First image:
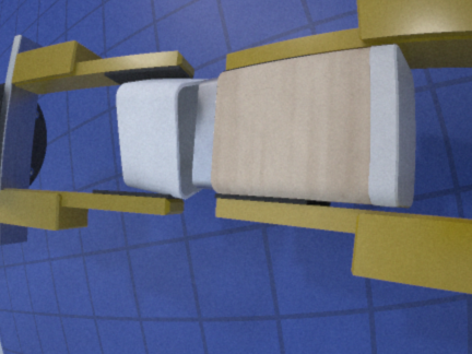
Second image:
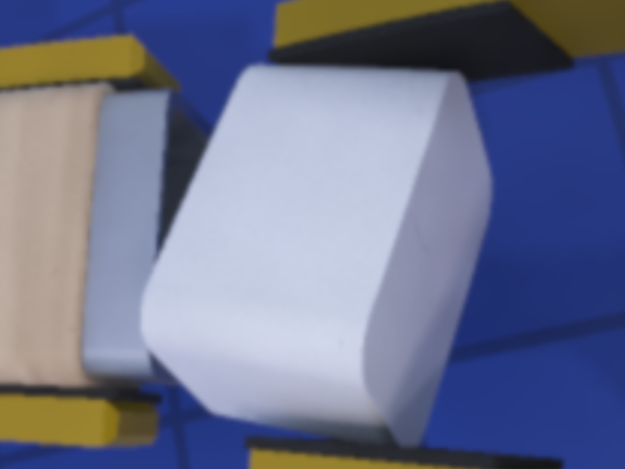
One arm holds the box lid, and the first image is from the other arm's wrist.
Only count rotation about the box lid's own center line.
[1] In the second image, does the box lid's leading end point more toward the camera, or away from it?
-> Away

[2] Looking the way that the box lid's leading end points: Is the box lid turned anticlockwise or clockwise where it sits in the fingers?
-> Clockwise

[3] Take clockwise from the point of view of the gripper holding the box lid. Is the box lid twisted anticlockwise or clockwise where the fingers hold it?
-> Clockwise

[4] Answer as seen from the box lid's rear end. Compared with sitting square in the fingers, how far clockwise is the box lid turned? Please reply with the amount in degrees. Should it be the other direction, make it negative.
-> 22

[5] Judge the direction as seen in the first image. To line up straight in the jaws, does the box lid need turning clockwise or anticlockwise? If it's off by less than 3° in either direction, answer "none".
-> Clockwise
